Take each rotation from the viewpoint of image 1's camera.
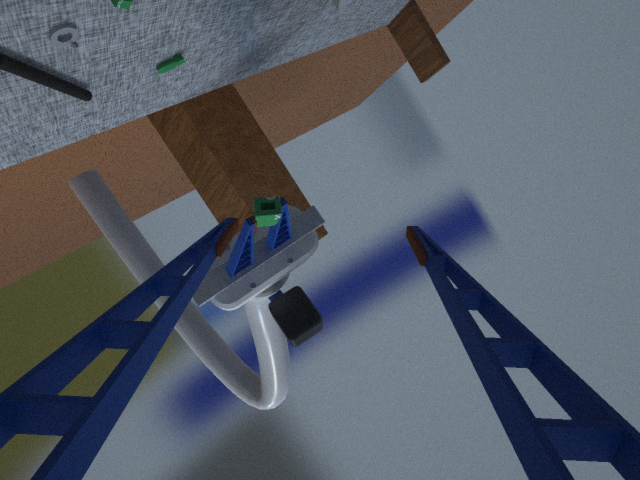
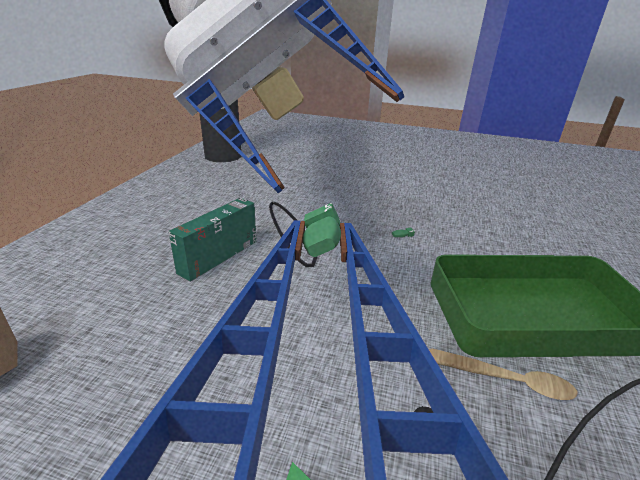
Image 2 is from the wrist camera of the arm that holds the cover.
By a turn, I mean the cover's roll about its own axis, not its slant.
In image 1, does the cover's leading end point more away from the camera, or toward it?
toward
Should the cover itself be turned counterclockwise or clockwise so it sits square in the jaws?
counterclockwise
